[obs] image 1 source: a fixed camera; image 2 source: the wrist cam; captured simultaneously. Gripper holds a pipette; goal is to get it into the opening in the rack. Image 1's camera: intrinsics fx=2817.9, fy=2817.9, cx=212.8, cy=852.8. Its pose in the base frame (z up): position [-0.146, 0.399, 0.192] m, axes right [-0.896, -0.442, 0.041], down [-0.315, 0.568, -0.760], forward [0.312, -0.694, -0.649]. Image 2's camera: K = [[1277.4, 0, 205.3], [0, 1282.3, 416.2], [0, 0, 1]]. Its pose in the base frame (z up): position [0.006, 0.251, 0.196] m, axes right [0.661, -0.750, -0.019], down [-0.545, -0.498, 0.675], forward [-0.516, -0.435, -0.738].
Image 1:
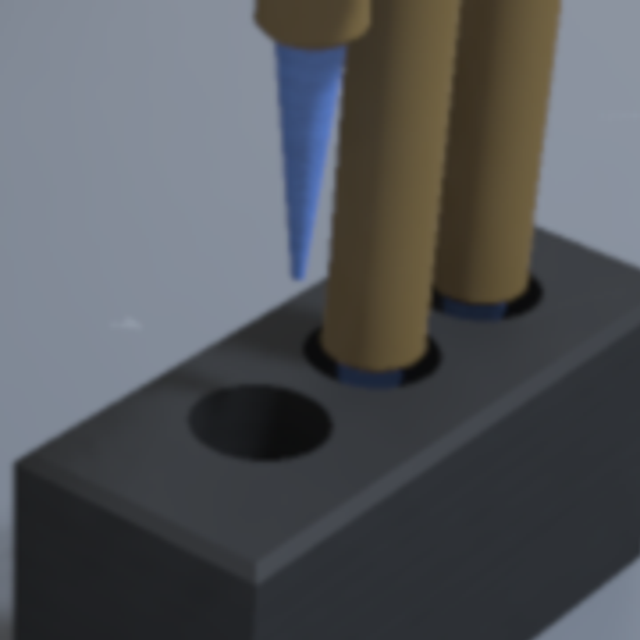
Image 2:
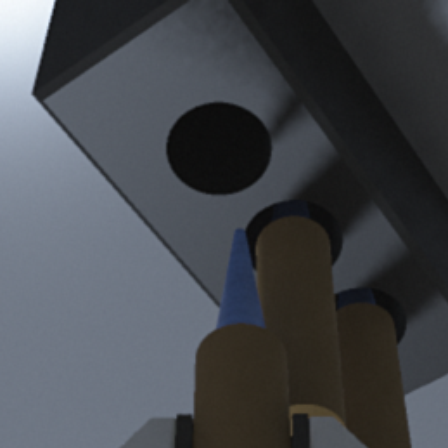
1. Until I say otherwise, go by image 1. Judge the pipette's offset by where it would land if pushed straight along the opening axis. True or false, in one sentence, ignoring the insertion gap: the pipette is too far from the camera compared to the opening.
True, it is too far from the camera.
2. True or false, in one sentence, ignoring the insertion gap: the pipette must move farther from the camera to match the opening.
False, it must not move farther from the camera.
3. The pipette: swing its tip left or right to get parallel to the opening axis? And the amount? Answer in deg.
left, 1°
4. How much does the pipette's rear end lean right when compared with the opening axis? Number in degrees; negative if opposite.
-1
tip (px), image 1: (297, 277)
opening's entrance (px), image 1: (260, 422)
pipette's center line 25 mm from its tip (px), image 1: (311, 9)
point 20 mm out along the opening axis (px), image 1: (272, 223)
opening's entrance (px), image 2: (218, 150)
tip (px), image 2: (239, 232)
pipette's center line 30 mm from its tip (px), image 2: (241, 396)
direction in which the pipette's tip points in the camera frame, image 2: [0.01, -0.67, 0.75]
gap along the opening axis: 12.9 mm
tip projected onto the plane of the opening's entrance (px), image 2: (239, 174)
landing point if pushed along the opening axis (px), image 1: (289, 403)
